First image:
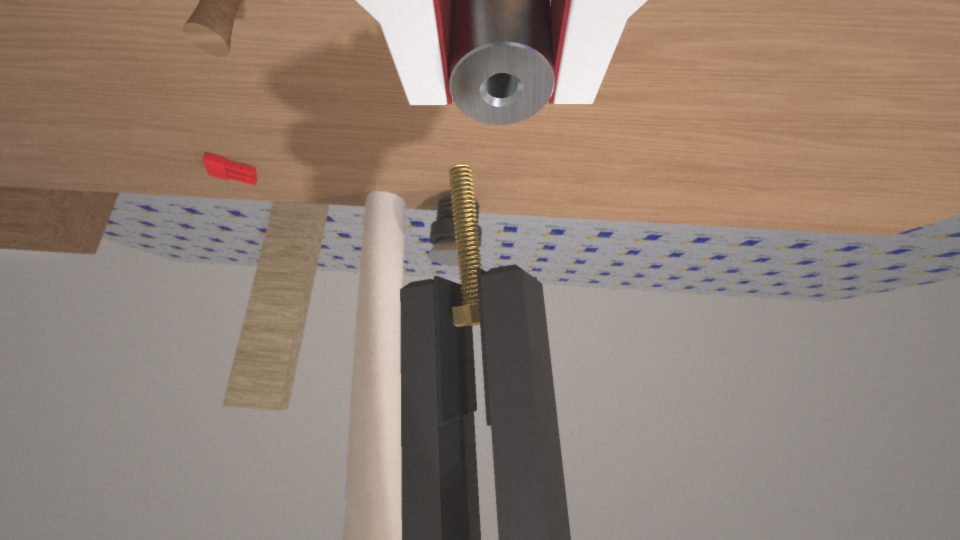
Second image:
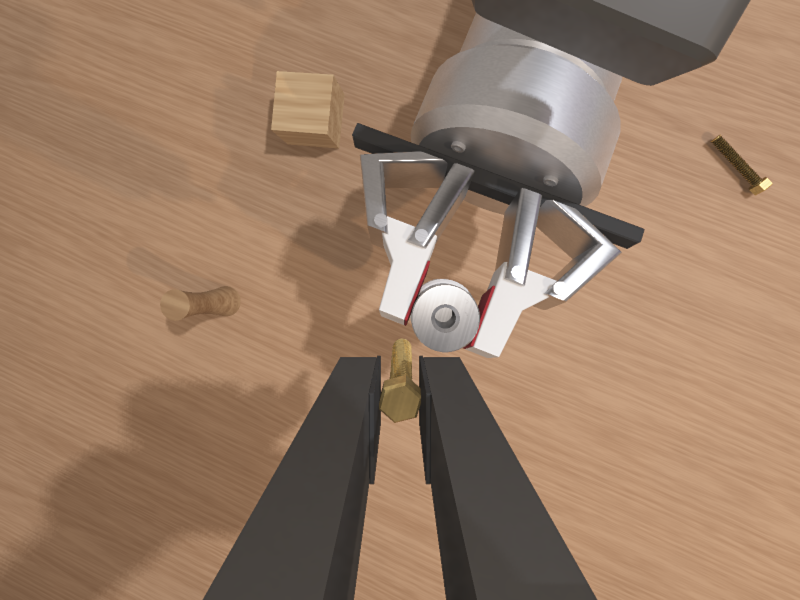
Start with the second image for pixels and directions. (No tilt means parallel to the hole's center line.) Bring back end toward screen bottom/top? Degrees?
Toward screen top, 11°
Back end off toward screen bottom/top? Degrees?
Toward screen bottom, 11°
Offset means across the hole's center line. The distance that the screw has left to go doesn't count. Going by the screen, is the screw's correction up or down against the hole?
The correction is up on the screen.
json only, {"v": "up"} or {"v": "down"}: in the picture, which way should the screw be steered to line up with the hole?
{"v": "up"}
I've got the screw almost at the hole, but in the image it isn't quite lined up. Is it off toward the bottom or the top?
bottom
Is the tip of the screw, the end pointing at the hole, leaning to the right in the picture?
No
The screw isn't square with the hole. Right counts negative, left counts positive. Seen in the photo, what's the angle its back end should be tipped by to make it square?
2°
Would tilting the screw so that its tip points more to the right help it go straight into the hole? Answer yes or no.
yes
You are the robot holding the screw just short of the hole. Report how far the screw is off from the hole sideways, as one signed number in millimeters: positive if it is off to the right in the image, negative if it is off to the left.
-13.9 mm
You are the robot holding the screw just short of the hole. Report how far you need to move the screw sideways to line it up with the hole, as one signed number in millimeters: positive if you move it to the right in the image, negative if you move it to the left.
+13.9 mm
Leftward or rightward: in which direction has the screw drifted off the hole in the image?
Leftward
